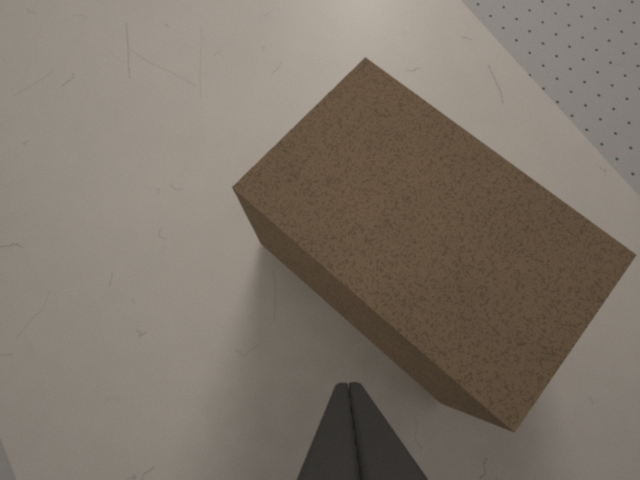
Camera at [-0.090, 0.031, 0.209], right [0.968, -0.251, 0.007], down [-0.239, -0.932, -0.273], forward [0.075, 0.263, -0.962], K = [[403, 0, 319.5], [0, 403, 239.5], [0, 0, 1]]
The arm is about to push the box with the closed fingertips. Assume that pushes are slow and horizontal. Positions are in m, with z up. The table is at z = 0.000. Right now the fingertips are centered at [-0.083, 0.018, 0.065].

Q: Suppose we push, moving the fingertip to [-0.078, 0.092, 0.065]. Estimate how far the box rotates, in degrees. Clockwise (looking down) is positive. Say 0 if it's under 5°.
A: 19

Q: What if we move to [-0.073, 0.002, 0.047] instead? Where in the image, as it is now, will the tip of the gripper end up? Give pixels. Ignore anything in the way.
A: [382, 419]

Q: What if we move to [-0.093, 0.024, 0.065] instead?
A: [315, 376]

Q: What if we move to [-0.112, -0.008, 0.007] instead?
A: [292, 452]

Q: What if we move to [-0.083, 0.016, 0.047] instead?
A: [346, 389]
